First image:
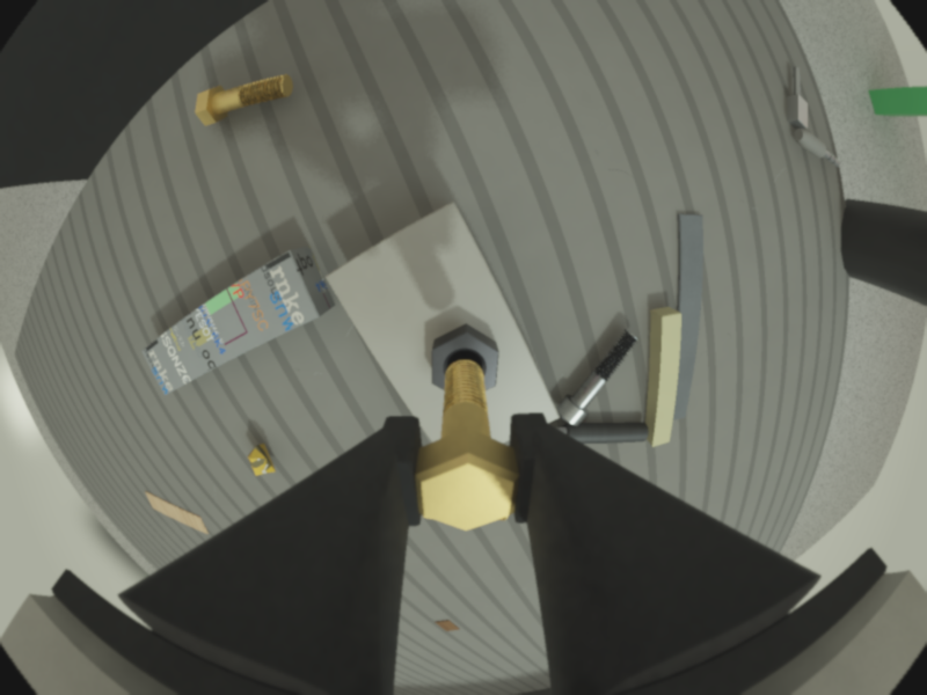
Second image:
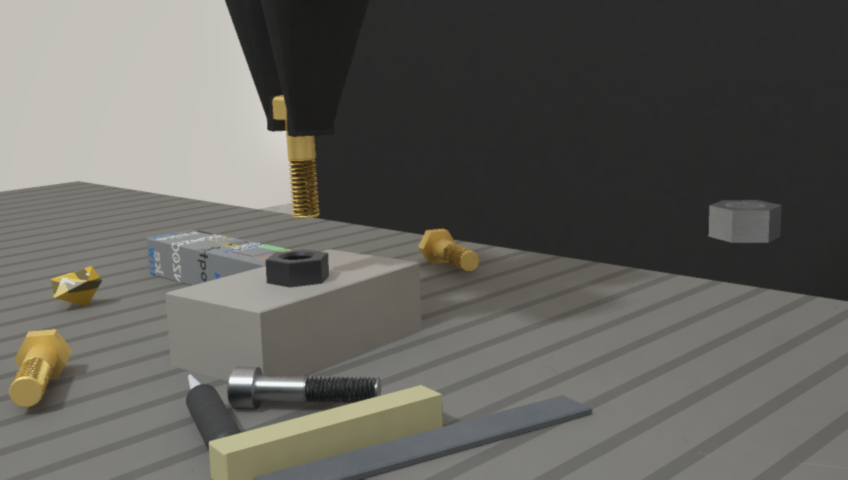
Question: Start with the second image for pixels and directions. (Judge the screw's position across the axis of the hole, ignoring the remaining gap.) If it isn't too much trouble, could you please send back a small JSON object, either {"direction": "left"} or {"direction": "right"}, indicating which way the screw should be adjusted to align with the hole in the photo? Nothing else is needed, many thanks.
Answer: {"direction": "left"}

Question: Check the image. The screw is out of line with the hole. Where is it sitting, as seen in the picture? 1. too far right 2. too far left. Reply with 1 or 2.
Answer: 1

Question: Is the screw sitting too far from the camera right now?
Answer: Yes
